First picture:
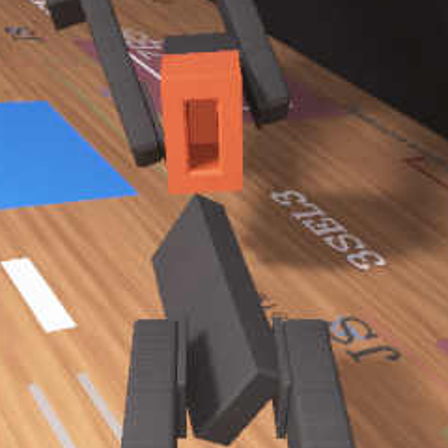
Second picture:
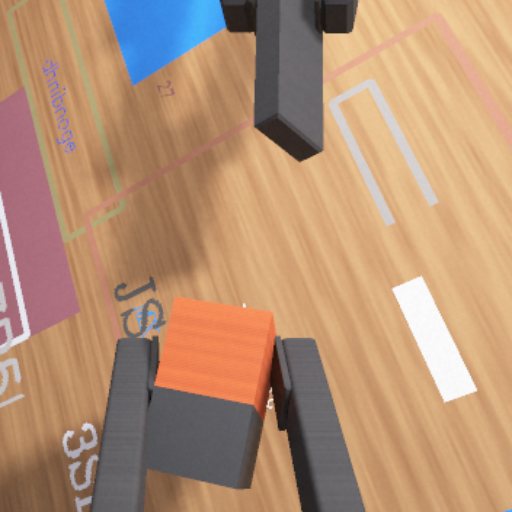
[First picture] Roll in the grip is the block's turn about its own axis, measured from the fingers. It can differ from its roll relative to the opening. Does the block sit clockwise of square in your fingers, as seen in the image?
Yes
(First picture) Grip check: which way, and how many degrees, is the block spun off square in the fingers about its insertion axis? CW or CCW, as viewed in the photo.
CW 32°
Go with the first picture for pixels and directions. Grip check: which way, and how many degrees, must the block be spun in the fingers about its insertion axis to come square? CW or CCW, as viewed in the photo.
CCW 32°
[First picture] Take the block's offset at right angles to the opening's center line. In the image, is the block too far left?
Yes
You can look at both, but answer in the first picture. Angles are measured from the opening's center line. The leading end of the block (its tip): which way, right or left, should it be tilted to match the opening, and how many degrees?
Right, 10°
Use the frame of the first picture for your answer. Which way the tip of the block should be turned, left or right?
It should be turned to the right.
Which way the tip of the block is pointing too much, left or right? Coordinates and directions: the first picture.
It points too much to the left.
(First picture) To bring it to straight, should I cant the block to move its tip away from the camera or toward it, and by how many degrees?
Tip away from the camera, 4°
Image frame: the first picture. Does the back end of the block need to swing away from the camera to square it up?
No
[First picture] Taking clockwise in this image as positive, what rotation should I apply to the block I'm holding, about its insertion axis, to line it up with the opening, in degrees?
-35°
